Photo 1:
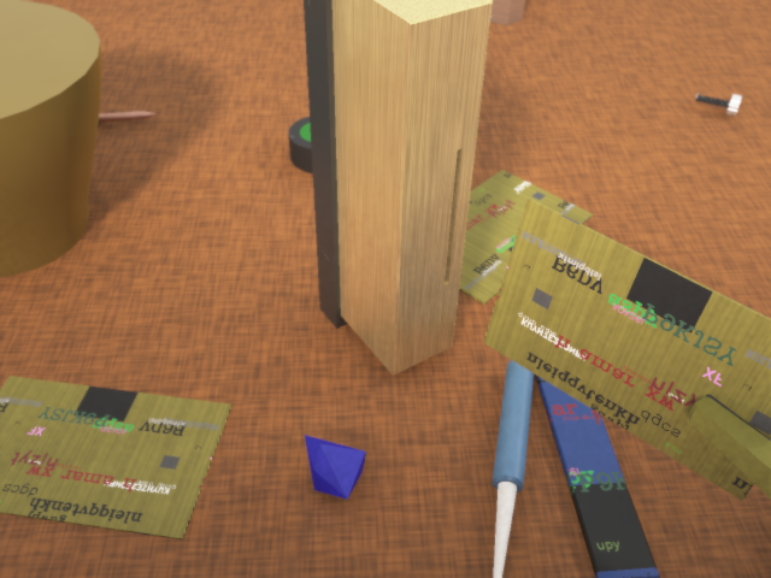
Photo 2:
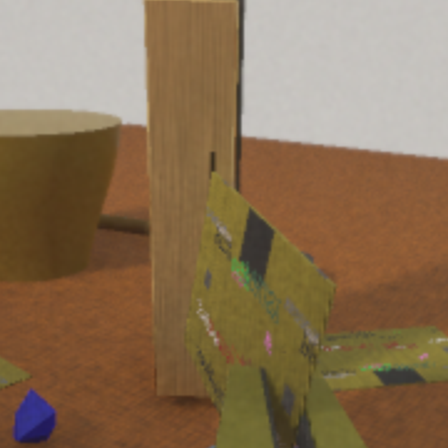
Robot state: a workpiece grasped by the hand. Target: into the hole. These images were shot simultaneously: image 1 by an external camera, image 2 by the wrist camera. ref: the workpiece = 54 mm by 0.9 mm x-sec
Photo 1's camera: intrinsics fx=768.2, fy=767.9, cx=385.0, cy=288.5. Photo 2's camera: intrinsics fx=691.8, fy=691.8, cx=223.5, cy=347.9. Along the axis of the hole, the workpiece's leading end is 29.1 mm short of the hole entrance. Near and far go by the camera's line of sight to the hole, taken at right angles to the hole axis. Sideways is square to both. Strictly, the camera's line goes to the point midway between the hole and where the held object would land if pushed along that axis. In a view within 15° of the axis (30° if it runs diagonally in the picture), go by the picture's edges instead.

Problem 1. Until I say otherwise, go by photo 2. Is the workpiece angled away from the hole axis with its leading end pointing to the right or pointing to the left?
Left

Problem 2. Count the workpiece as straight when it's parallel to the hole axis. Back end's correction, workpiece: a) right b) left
b

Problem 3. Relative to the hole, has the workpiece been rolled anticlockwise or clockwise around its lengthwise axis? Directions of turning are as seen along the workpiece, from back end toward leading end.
Clockwise

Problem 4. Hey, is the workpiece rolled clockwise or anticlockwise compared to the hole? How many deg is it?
Clockwise, 9 degrees

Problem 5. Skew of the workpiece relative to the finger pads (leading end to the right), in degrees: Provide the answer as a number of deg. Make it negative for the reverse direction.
-15

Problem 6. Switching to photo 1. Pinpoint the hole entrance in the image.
[452, 221]

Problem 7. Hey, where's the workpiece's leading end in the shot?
[504, 275]

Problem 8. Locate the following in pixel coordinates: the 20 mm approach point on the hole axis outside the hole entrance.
[491, 255]

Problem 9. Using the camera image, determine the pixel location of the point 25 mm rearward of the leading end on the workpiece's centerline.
[577, 315]

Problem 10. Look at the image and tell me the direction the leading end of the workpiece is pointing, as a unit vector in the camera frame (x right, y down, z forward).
[-0.77, -0.48, 0.42]

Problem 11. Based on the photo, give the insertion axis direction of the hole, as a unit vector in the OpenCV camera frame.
[-0.55, -0.58, 0.61]

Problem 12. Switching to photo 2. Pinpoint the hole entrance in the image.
[211, 234]

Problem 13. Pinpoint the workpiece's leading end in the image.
[198, 260]

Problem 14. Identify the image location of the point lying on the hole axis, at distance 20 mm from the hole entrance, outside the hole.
[208, 252]

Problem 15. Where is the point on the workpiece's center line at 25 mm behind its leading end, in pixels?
[220, 293]

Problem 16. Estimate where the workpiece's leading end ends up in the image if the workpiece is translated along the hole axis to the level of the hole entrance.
[204, 234]

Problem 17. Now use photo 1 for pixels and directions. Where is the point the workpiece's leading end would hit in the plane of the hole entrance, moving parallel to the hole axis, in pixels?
[446, 224]
